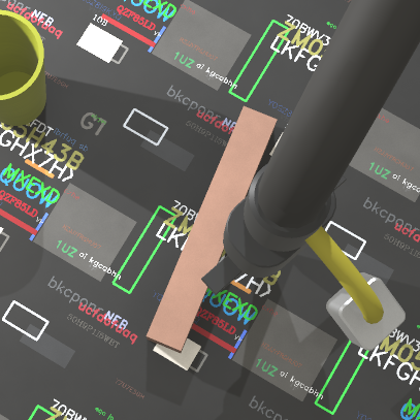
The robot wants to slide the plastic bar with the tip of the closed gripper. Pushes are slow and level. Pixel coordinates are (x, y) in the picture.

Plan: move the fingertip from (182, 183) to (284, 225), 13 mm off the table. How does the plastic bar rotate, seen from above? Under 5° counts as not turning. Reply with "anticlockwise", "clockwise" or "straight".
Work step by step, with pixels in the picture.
In the picture, it goes mostly right.
The center of mass is at (212, 229).
The push's line passes above the center of mass.
Pushing right, above the center of mass, turns it clockwise.
Answer: clockwise
